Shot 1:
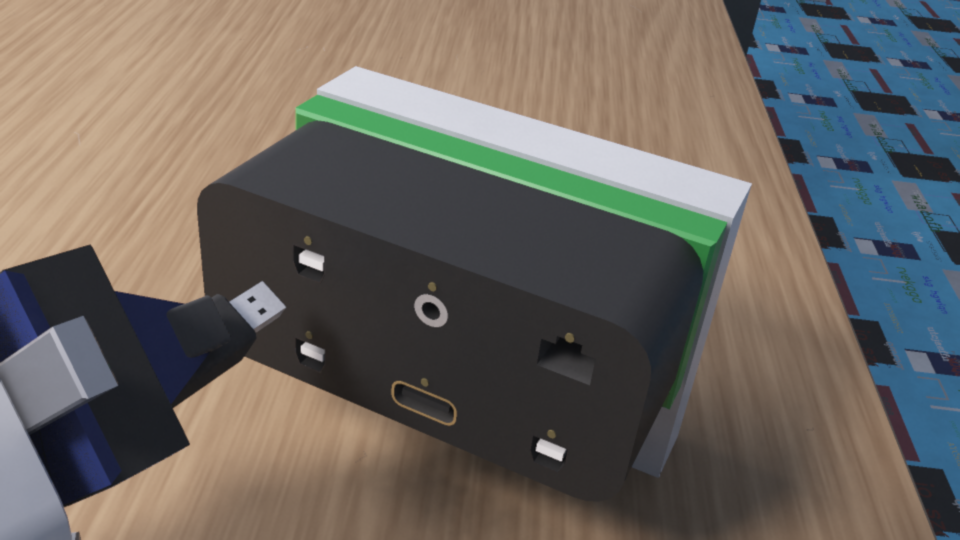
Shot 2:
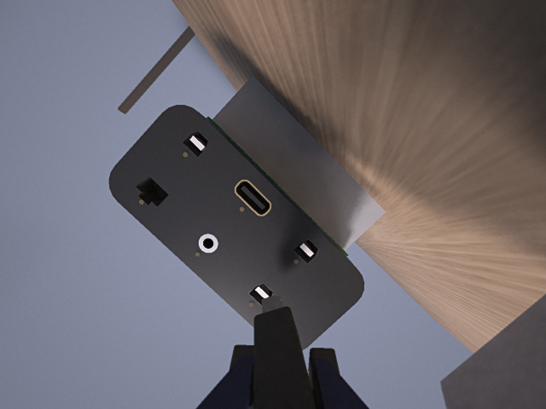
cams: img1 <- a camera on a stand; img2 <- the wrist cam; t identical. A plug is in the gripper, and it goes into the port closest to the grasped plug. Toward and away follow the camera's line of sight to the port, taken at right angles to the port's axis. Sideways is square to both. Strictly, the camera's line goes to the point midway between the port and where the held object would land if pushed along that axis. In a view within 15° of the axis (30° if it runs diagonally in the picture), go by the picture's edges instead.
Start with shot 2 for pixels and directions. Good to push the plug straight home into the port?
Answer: Not yet. Tilt the plug's rear end 6° to the left and 5° nearer to the camera, pivoting on its tip. Twist it 29° anticlockwise, as seen from its rear end. Move the plug 5.1 mm to the left and 1.8 mm further from the camera. Then guide it straight in.

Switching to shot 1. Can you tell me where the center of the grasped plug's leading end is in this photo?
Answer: [269, 301]

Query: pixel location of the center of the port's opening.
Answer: [308, 264]

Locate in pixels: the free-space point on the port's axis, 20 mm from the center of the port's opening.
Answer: [255, 308]

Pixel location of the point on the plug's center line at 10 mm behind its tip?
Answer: [237, 322]

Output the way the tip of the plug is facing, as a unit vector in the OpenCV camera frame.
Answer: [0.55, -0.44, 0.71]

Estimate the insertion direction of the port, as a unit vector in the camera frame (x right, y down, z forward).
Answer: [0.44, -0.48, 0.76]

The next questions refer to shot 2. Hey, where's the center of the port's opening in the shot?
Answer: [261, 293]

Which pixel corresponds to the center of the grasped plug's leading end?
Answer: [273, 304]

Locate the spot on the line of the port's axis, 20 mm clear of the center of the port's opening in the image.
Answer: [258, 320]

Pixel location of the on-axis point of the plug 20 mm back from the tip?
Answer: [278, 342]

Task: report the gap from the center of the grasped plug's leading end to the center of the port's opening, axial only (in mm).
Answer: 11.7

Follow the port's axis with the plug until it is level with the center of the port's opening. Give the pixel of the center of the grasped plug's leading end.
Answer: [273, 291]

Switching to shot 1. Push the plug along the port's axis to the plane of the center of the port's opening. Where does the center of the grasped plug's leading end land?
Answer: [299, 276]
